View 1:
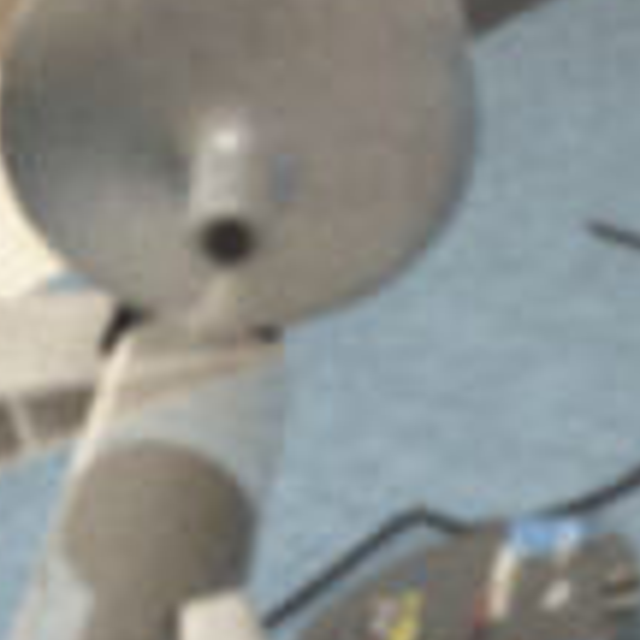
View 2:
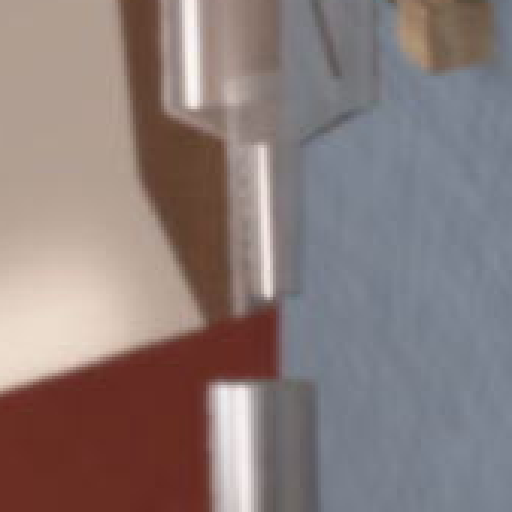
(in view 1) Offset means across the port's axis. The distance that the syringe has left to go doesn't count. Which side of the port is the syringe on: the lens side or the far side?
the far side
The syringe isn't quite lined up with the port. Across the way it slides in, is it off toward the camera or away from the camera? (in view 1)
away
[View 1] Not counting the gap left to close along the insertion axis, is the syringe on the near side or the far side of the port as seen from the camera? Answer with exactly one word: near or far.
far
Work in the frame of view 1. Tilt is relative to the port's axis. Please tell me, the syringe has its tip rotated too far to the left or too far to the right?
Too far to the right.
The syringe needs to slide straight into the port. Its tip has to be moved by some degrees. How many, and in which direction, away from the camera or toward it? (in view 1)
3 degrees, away from the camera.
